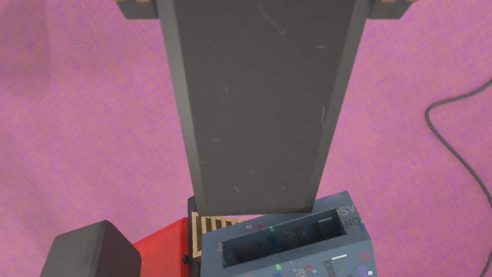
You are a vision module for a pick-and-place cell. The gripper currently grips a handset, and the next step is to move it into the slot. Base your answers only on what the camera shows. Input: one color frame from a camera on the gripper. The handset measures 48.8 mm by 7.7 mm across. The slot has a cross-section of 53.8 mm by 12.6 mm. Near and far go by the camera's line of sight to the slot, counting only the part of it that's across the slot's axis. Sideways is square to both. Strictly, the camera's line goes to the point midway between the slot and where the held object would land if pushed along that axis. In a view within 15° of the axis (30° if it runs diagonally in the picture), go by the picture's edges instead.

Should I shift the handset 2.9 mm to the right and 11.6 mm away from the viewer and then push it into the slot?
Not yet. That move goes the wrong way. Swing the handset's rear end 19° to the left and 10° away from the viewer, pivoting on its tip. Roll it 3° anticlockwise, as seen from its rear end. Shift the handset 2.9 mm to the right and 11.6 mm toward the viewer. Then push it straight in.
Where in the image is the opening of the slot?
(279, 237)
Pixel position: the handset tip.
(254, 208)
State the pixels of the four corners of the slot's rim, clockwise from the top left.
(222, 241), (335, 208), (345, 233), (222, 267)
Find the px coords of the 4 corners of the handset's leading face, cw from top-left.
(202, 204), (305, 201), (308, 212), (201, 216)
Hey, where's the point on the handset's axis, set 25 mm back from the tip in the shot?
(256, 170)
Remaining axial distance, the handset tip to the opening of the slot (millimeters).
11.1 mm
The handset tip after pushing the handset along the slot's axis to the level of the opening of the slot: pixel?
(262, 221)
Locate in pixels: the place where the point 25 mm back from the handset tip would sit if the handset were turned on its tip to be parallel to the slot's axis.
(233, 172)
